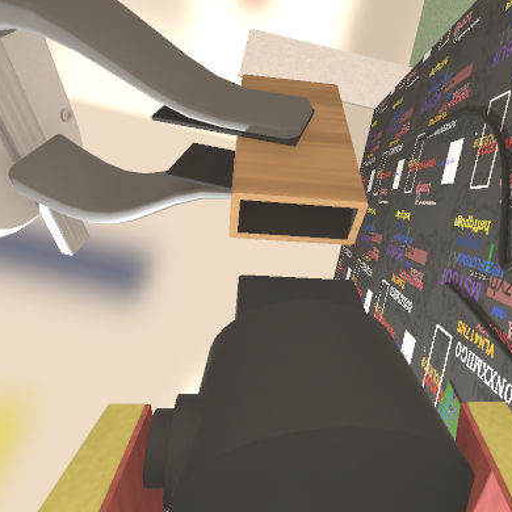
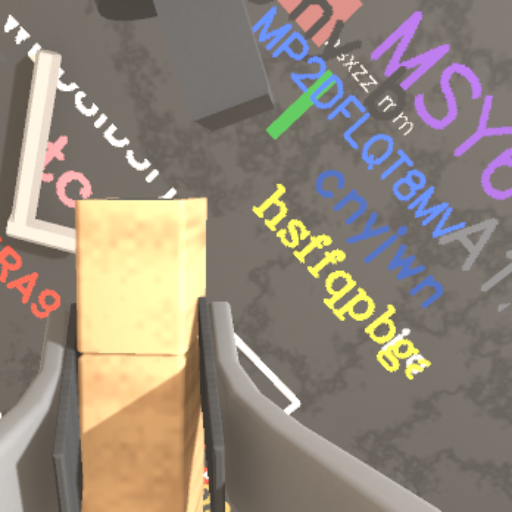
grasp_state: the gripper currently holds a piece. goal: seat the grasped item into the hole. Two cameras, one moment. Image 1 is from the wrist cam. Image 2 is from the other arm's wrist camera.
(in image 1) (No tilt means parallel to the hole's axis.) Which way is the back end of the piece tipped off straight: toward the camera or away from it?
The back end is tipped toward the camera.

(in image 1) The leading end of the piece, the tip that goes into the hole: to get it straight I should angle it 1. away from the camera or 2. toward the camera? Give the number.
2

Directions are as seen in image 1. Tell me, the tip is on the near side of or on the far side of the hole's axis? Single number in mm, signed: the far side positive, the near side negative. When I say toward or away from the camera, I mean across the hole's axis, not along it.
+12.0

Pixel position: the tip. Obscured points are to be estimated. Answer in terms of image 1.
(294, 295)

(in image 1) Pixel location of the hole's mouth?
(296, 220)

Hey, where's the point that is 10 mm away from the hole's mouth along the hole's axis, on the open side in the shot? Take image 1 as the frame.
(299, 257)

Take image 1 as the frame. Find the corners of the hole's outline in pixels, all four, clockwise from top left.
(240, 199), (358, 208), (347, 239), (237, 232)

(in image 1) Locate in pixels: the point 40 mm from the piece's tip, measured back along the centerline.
(325, 494)

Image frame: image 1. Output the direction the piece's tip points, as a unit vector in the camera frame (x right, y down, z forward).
[-0.09, -0.42, 0.90]

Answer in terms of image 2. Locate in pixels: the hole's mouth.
(146, 198)

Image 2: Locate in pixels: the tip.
(237, 114)

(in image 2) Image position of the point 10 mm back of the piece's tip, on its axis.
(213, 38)

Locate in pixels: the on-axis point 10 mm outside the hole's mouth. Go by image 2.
(146, 121)

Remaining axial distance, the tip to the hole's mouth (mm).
10.8 mm

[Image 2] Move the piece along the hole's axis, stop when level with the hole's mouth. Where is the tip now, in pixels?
(236, 198)

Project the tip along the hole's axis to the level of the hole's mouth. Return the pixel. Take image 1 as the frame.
(291, 255)

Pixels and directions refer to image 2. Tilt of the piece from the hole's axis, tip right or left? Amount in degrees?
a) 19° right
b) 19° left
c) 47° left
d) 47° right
a
